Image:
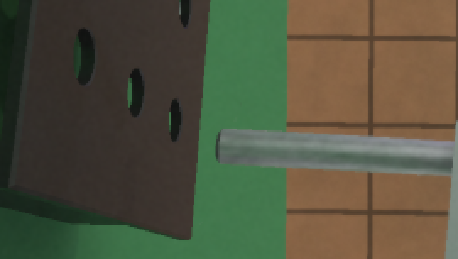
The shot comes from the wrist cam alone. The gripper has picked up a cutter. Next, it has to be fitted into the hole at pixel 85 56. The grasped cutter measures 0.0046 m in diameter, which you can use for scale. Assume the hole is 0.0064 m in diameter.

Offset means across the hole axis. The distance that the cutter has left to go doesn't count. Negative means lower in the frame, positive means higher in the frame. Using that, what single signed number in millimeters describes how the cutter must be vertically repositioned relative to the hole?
+10.6 mm
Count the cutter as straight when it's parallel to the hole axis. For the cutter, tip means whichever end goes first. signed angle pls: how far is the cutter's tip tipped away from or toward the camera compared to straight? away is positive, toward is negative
-3.3°
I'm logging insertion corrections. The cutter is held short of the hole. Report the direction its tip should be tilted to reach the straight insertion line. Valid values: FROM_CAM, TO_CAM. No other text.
FROM_CAM
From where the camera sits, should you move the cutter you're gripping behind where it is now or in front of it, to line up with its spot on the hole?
In front
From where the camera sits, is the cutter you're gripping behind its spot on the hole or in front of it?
Behind
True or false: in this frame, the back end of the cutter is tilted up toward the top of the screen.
False
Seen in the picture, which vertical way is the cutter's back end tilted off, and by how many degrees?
Down, 2.7°
